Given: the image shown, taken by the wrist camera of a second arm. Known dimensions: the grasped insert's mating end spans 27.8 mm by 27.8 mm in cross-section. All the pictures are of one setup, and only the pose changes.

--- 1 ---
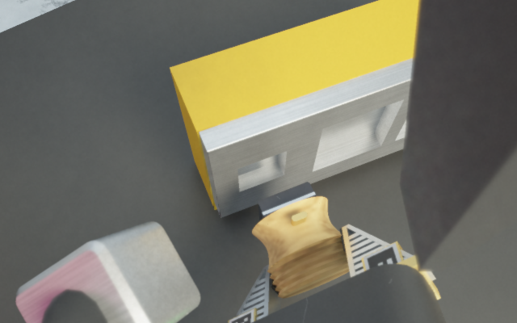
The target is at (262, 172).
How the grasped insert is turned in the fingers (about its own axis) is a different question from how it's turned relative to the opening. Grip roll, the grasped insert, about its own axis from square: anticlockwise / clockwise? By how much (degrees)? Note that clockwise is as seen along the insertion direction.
Clockwise, 28 degrees
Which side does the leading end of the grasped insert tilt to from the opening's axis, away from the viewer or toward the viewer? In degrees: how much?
Toward, 2 degrees
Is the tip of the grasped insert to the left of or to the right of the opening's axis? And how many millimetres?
Right, 3.4 mm
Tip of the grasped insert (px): (282, 200)

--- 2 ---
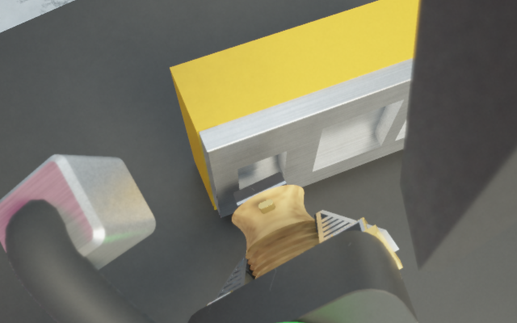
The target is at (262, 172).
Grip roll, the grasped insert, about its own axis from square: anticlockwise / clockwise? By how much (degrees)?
Clockwise, 18 degrees
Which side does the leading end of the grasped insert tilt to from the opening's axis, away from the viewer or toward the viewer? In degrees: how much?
Away, 2 degrees
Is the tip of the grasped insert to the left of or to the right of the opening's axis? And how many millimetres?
Left, 5.0 mm
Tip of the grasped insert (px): (261, 191)

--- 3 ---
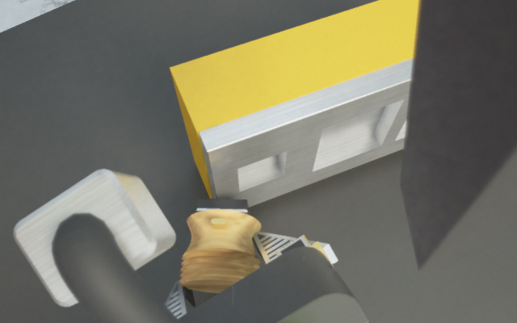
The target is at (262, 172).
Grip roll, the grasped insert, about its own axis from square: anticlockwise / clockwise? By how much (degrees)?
Clockwise, 15 degrees
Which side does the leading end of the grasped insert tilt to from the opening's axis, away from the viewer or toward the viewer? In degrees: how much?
Away, 6 degrees
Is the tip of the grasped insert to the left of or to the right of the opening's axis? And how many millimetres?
Left, 27.8 mm
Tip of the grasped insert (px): (225, 209)

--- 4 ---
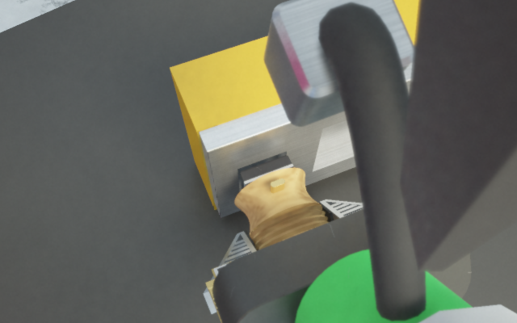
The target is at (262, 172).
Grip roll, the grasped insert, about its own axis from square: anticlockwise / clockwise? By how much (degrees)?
0 degrees
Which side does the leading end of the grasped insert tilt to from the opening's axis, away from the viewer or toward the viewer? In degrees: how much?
0 degrees
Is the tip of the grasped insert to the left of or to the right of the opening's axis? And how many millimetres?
0.0 mm
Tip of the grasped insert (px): (263, 174)

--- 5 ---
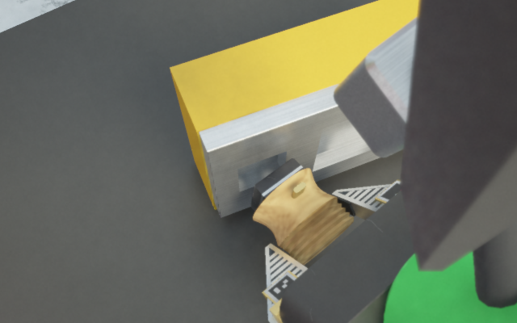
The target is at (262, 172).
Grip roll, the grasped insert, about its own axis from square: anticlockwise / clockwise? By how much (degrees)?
Clockwise, 5 degrees
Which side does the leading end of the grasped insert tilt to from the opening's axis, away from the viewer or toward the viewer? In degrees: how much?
Toward, 8 degrees
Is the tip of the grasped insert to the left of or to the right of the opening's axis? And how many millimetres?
Right, 1.9 mm
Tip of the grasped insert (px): (270, 182)

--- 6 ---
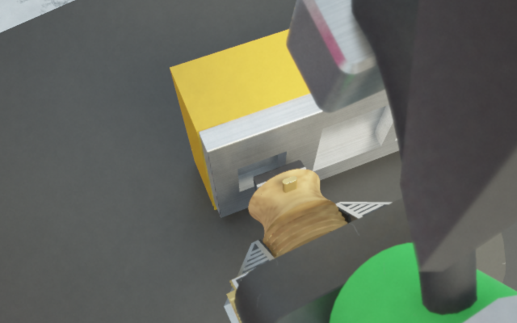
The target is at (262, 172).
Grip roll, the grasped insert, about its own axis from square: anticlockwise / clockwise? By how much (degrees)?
Clockwise, 1 degree
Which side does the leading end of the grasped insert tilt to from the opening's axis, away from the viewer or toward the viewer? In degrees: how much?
Away, 13 degrees
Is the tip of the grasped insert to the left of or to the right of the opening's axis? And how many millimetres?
Right, 5.1 mm
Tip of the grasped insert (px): (277, 183)

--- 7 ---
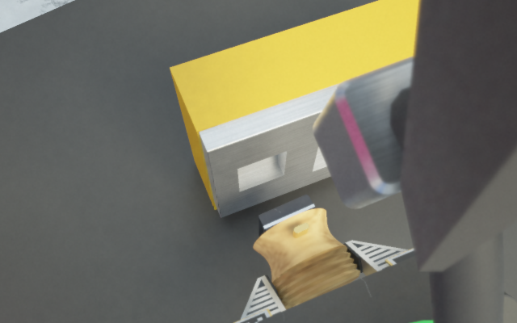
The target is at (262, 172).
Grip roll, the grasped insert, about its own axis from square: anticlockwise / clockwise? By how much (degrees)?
0 degrees
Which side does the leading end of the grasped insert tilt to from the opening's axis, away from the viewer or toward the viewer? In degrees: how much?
Toward, 1 degree
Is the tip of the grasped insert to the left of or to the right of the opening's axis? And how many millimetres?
Left, 0.2 mm
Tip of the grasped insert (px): (281, 214)
